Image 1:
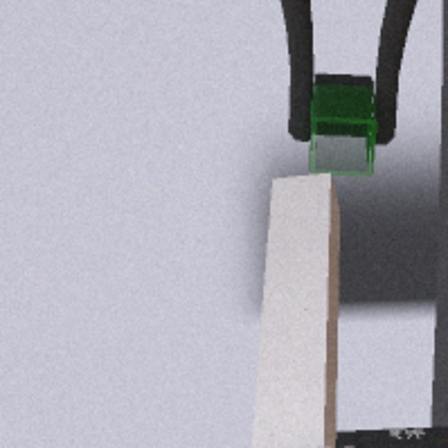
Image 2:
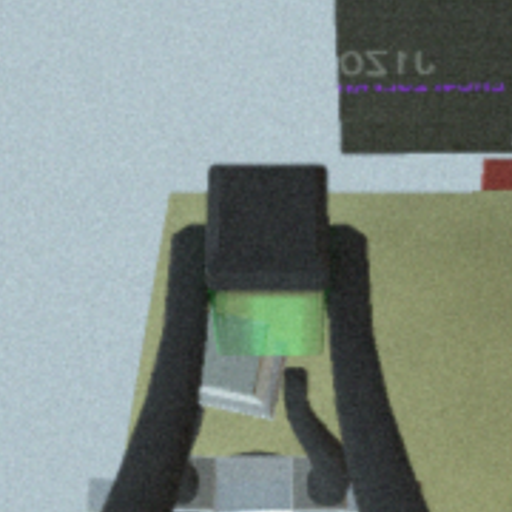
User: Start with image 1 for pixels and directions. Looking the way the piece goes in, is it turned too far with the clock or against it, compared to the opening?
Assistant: Against it
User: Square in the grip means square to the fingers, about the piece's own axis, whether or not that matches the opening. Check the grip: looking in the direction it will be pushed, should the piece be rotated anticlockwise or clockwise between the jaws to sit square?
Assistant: It should be rotated clockwise between the jaws.
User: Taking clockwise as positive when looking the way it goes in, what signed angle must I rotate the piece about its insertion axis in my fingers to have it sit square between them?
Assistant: 12°
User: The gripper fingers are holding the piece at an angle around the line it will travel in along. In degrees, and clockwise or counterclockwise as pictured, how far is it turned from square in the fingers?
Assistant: 12 degrees, counterclockwise
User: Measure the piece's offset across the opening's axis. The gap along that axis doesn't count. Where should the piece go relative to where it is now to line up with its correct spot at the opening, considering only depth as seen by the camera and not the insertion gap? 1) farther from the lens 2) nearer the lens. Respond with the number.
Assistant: 2
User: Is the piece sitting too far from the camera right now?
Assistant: Yes
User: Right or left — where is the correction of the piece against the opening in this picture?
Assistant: Right
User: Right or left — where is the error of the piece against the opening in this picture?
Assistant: Left
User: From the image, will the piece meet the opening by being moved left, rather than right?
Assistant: No
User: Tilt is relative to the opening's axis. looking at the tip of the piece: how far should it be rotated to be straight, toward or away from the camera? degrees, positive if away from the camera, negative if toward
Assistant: +18°
